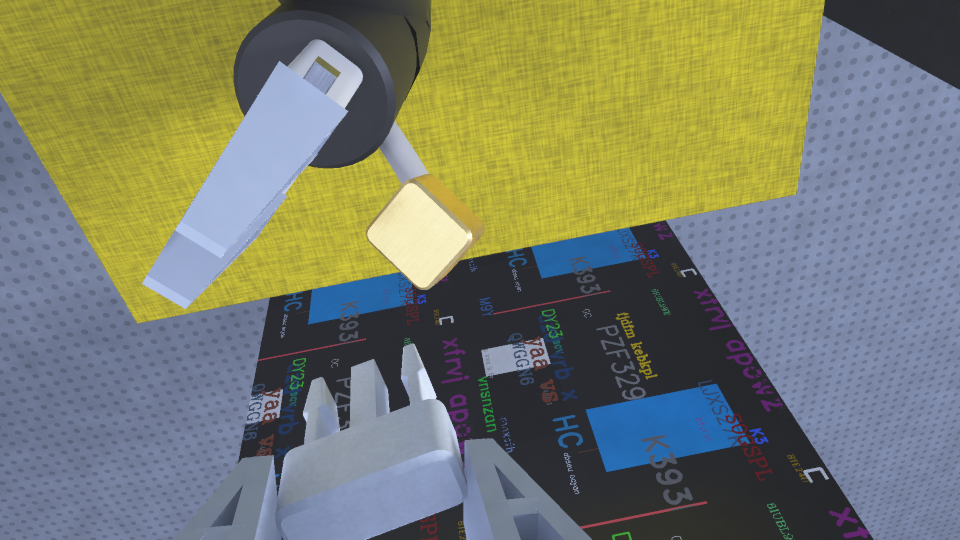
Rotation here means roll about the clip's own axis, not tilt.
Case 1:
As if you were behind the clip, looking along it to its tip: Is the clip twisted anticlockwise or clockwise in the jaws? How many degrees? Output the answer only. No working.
Anticlockwise, 19 degrees
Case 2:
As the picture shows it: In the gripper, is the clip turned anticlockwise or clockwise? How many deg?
Anticlockwise, 19 degrees
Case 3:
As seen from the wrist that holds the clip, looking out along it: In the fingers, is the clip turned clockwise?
No
